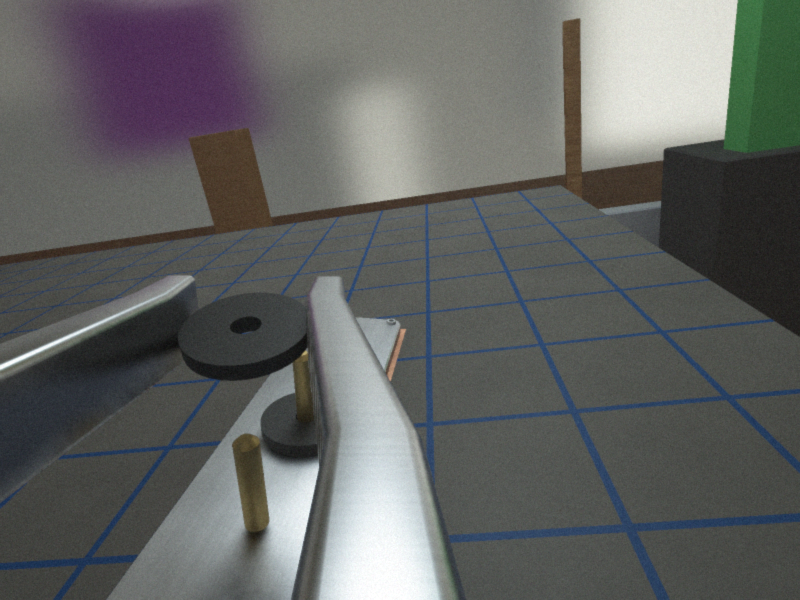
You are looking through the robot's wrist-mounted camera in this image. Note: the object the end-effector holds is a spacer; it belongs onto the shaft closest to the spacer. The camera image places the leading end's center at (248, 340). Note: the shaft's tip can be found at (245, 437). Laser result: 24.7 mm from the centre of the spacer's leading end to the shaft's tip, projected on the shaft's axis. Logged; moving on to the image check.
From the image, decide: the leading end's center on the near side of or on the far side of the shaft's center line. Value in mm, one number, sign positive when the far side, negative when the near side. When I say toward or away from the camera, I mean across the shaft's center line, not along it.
13

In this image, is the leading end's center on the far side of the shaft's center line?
Yes

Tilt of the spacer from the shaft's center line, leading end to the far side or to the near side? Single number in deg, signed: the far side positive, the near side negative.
7.9

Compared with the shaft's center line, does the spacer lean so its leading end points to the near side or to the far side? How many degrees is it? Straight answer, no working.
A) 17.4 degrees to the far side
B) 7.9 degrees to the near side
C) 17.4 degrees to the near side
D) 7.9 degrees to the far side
D

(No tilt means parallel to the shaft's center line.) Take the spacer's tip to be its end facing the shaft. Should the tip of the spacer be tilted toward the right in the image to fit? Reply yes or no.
no

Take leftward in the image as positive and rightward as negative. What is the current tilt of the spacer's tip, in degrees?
-3.2°
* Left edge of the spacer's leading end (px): (182, 352)
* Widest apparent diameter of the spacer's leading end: 131 px
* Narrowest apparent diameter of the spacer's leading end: 71 px
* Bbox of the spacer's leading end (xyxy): [182, 306, 311, 381]
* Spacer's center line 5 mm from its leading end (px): (246, 326)
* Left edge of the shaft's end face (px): (237, 439)
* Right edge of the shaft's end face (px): (252, 436)
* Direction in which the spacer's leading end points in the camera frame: [0.00, 0.85, 0.53]
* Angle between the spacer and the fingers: 76.6 degrees
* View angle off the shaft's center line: 52.9 degrees
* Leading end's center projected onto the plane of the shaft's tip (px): (257, 410)
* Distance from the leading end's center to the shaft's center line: 13 mm
